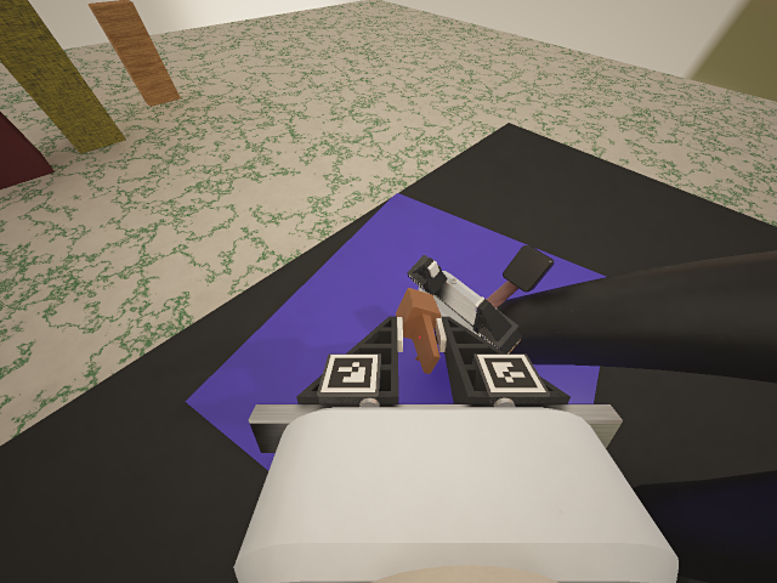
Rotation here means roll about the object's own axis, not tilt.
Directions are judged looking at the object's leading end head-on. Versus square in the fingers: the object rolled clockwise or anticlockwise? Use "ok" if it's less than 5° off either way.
anticlockwise

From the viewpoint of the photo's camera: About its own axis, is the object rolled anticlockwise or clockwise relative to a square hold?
clockwise

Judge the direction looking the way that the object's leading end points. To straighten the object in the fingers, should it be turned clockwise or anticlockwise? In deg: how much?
anticlockwise, 22°

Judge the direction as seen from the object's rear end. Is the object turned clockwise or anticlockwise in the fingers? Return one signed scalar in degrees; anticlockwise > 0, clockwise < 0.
-22
